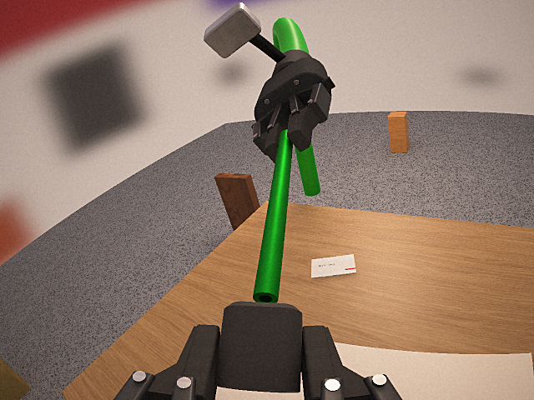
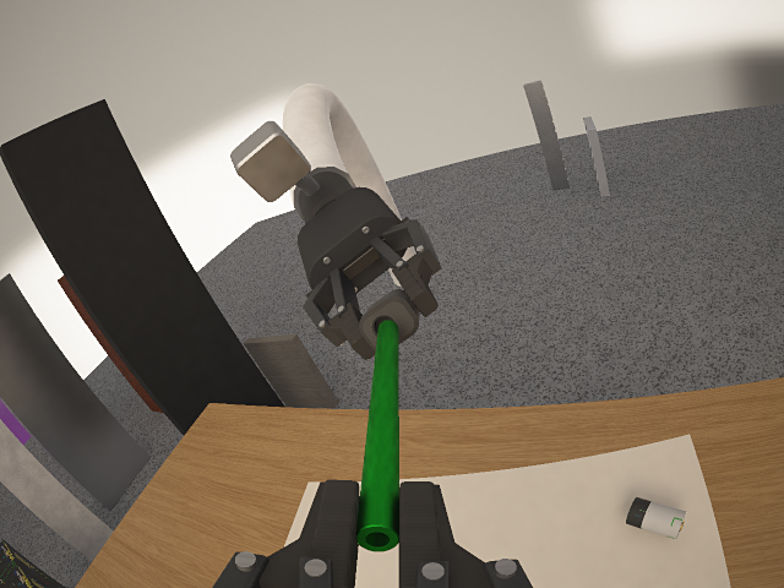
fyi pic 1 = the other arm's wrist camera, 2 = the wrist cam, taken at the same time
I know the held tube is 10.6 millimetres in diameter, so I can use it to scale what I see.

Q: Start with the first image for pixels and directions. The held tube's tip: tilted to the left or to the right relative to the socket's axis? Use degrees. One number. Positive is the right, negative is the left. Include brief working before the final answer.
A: Tip at [265, 298]
50 mm back along its center line: [276, 215]
If it were straight, that would be at [272, 203]
The difference has a component of 5.0 px to the right
At about 1.96 px/mm, that's 5.0 / 1.96 = 2.6 mm
Its back end leans asin(2.6 / 50) = 3° that way, so its tip points to the left
So: -3
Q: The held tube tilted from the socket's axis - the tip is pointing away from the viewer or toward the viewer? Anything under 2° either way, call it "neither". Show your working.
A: Tip at [265, 298]
50 mm back along its center line: [276, 215]
If it were straight, that would be at [272, 203]
The difference has a component of 9.7 px away from the viewer
At about 1.19 px/mm, that's 9.7 / 1.19 = 8.2 mm
Its back end leans asin(8.2 / 50) = 9° that way, so its tip points toward the viewer
So: Toward
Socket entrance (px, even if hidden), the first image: [269, 310]
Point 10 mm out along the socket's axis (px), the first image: [271, 287]
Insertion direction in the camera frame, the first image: [-0.07, 0.77, -0.63]
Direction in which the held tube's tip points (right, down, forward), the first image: [-0.11, 0.65, -0.75]
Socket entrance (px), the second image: [384, 327]
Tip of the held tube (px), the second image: [388, 329]
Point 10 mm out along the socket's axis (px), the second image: [382, 331]
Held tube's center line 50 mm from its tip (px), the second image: [385, 375]
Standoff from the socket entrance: 5.3 mm
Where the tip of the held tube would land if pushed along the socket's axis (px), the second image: [389, 327]
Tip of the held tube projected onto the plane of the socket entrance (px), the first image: [264, 311]
